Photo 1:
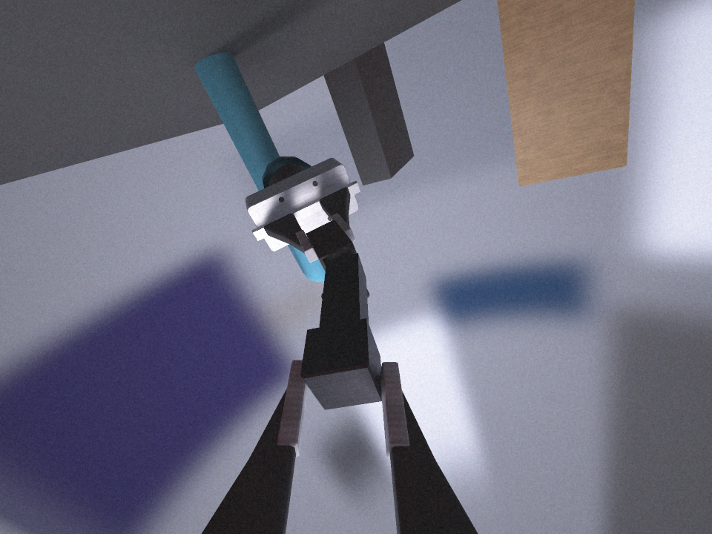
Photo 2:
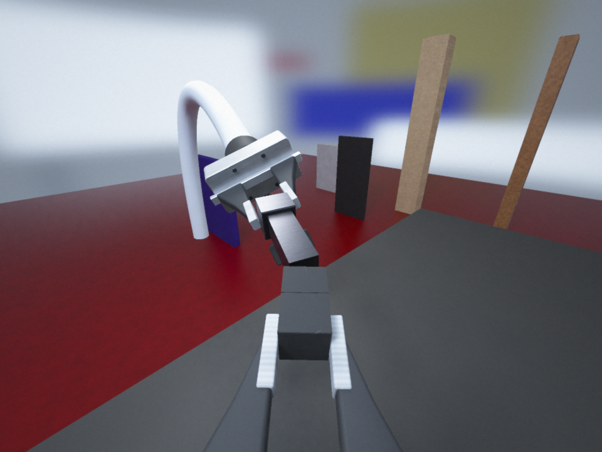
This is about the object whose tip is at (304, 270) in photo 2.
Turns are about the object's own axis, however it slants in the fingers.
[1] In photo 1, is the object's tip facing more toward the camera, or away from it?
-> away
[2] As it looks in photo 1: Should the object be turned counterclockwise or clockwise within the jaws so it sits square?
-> clockwise
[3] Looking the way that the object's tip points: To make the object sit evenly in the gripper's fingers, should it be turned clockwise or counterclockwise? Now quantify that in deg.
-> clockwise, 18°
